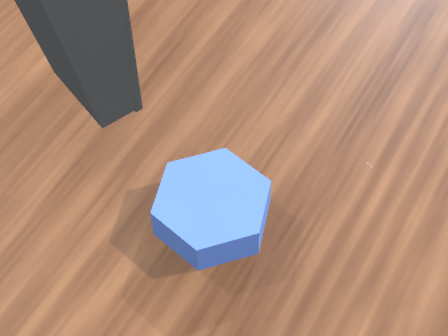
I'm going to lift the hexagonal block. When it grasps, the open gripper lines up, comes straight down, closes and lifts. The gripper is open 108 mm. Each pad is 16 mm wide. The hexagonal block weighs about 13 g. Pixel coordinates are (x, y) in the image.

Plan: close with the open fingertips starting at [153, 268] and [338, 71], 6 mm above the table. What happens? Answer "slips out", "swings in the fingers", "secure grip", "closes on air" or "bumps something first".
secure grip
